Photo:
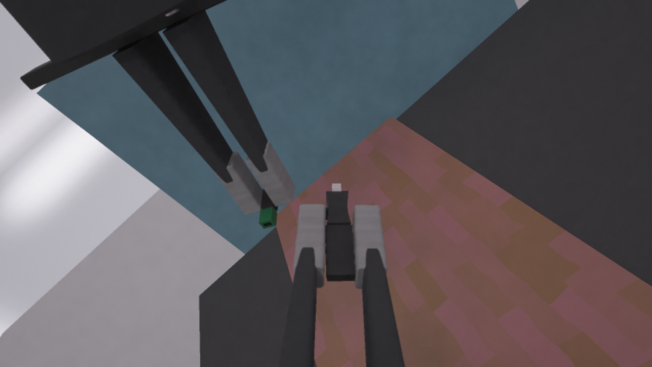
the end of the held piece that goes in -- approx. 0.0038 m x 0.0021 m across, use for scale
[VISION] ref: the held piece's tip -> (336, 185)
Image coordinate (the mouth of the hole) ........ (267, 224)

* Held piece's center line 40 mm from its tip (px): (340, 265)
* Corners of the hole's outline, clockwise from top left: (262, 223), (270, 221), (272, 224), (264, 226)
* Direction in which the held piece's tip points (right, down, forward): [-0.02, -0.73, 0.69]
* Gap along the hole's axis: 0.1 mm
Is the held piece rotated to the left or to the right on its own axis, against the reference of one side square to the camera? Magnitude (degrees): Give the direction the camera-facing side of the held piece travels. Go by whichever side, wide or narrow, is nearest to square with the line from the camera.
Unclear from this view: probably between 40.0° left and 9.0° right. A closer look or another angle would help.
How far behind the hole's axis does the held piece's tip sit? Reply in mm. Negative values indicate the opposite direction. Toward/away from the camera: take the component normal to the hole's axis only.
-30.0
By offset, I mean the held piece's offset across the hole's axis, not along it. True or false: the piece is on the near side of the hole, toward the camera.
True
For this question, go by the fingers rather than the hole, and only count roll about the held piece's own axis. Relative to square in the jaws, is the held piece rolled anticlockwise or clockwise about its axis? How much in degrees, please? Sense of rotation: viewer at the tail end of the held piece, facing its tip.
Unclear from this view: somewhere between 37.0° clockwise and 13.0° anticlockwise. A closer look or another angle would help.
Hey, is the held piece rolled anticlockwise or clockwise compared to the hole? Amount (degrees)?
Unclear from this view: somewhere between 57.0° clockwise and 7.0° clockwise. A closer look or another angle would help.
